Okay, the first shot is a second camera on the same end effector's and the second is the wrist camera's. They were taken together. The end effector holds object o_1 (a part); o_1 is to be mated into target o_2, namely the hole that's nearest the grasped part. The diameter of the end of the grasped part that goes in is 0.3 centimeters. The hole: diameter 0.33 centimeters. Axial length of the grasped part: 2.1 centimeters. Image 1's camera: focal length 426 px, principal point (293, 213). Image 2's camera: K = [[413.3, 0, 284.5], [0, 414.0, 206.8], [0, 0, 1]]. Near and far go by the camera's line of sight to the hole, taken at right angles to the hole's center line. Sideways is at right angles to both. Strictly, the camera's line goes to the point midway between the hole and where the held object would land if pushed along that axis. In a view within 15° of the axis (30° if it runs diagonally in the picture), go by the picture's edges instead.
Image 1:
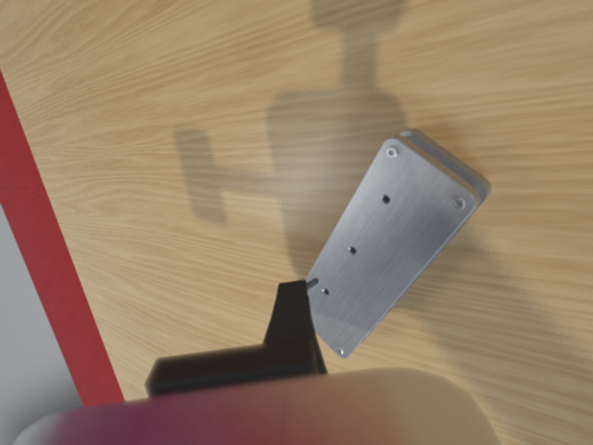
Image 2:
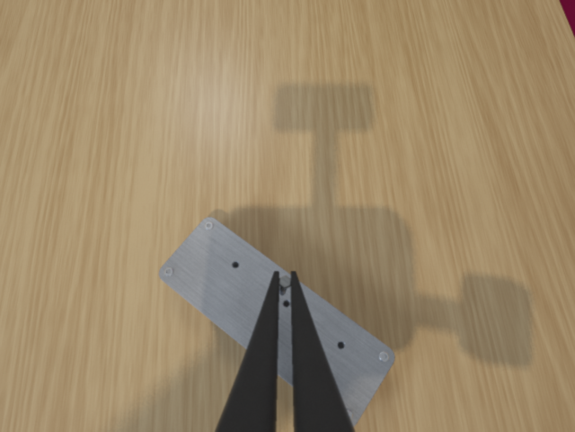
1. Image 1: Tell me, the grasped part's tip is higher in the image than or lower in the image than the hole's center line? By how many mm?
lower, 1.4 mm
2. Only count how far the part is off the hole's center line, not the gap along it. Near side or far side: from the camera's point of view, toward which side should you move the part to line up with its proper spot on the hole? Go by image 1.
Near side
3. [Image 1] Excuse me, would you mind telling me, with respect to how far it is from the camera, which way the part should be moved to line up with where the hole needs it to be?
Nearer the camera
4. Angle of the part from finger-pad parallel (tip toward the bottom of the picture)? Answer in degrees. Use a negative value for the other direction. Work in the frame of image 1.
4
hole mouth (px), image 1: (352, 250)
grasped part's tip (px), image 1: (316, 280)
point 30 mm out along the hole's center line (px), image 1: (312, 279)
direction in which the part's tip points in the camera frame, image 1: [0.67, -0.27, 0.69]
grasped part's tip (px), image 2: (282, 292)
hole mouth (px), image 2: (286, 303)
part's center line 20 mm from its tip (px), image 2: (285, 281)
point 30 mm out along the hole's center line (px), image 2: (286, 292)
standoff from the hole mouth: 27.2 mm
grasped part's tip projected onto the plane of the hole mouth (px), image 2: (282, 302)
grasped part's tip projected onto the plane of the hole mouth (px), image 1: (352, 254)
